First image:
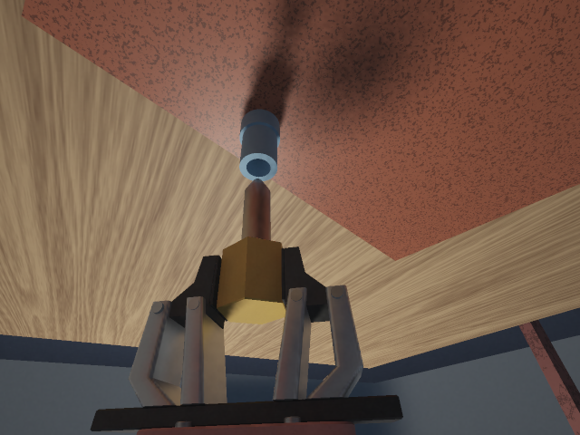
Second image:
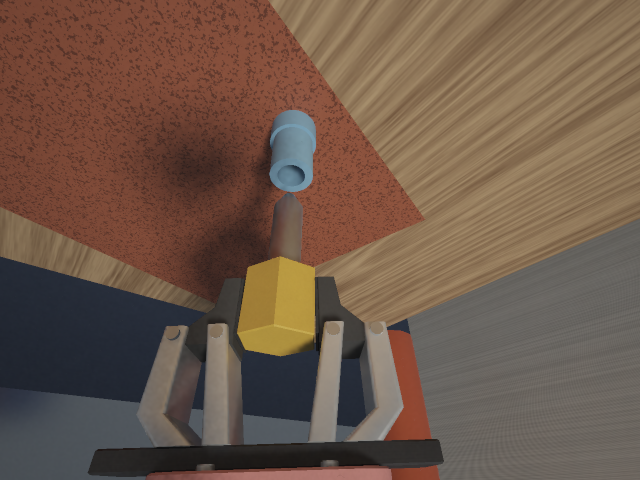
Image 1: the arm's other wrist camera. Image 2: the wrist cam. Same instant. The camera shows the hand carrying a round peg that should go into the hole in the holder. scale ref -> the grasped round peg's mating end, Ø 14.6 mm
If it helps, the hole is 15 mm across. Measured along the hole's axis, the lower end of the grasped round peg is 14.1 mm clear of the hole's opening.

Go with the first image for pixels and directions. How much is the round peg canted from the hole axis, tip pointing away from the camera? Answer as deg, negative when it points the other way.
0
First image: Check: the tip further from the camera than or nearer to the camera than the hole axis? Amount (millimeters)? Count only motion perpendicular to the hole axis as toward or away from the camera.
Nearer, 2 mm
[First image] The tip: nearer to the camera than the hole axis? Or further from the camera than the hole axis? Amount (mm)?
Nearer, 2 mm
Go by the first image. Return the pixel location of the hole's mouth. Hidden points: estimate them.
[258, 168]
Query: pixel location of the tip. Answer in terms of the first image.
[257, 181]
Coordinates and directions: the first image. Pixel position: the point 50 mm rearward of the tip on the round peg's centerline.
[255, 256]
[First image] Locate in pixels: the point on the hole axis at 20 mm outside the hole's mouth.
[257, 191]
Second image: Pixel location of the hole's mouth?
[291, 176]
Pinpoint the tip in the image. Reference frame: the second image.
[289, 196]
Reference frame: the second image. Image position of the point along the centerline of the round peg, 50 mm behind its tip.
[282, 279]
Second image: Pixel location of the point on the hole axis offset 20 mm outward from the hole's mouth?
[289, 202]
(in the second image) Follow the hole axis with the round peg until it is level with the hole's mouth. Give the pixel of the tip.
[290, 178]
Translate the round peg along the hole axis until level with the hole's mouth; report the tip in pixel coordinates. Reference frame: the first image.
[258, 165]
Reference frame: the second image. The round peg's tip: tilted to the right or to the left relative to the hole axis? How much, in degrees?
Right, 1°
